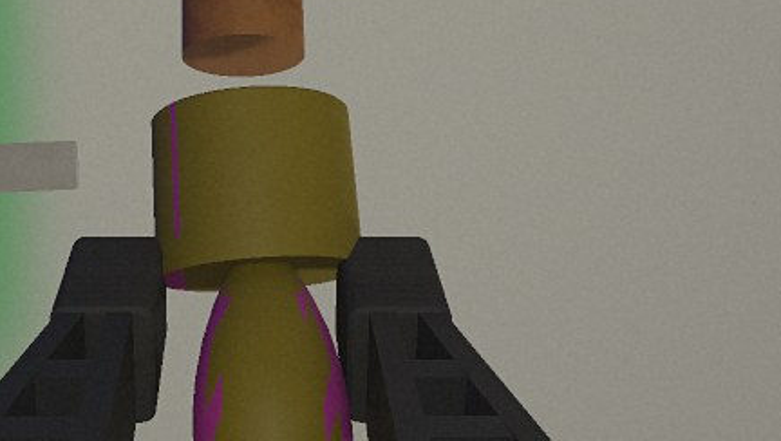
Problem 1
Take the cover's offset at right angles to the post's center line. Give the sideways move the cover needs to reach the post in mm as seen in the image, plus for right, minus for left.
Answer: -1 mm
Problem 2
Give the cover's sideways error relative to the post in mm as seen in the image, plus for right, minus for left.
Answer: +1 mm
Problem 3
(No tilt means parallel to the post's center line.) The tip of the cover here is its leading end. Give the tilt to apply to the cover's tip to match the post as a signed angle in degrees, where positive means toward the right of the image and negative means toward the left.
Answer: +3°
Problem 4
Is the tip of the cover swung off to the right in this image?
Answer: No.
